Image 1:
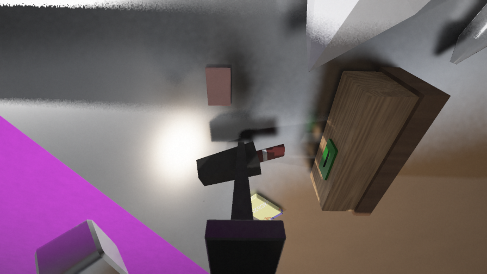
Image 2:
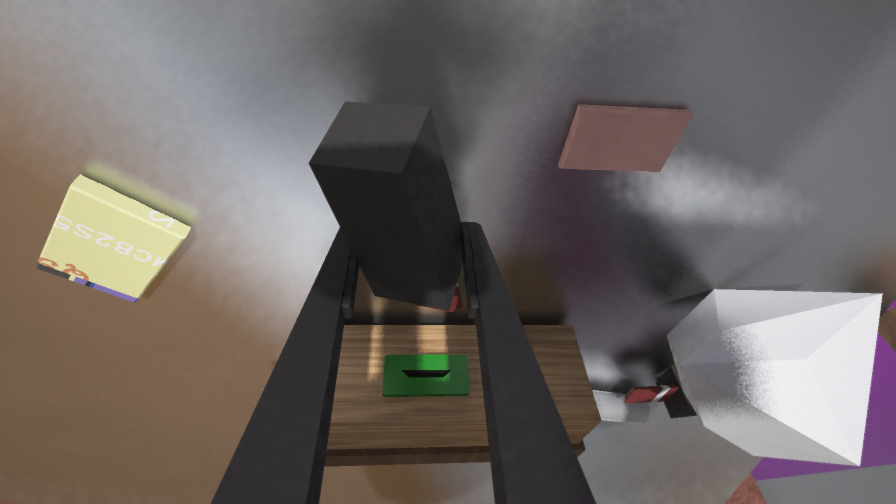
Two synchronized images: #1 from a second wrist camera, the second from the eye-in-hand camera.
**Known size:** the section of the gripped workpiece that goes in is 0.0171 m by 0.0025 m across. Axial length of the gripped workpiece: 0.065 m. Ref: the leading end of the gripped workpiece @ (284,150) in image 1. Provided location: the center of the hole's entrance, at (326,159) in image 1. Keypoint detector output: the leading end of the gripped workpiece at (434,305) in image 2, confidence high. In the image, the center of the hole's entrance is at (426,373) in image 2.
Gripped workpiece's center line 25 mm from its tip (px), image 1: (252,159)
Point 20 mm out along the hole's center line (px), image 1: (299,159)
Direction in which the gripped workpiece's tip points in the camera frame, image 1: [0.97, -0.26, 0.02]
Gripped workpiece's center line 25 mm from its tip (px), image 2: (419,262)
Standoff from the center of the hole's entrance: 30 mm
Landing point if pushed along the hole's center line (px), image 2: (430,353)
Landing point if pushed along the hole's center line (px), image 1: (323,151)
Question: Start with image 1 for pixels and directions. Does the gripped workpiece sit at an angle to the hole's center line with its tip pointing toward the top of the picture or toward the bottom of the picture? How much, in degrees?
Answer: 16 degrees up
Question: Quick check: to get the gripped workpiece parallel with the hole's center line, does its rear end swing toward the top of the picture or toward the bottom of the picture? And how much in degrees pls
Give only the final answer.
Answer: 16 degrees up
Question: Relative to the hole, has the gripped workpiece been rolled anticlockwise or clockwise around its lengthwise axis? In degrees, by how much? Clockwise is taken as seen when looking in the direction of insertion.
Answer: 18 degrees clockwise
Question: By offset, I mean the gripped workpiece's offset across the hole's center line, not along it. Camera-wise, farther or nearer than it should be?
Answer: Farther
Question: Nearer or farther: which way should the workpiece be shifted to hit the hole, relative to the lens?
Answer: Nearer
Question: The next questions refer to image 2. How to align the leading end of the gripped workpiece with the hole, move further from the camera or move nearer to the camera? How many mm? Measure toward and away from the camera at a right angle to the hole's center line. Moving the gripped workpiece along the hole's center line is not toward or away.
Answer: 8 mm nearer
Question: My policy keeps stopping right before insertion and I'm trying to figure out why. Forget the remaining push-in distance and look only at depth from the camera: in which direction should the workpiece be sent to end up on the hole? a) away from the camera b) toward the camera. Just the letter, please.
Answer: b
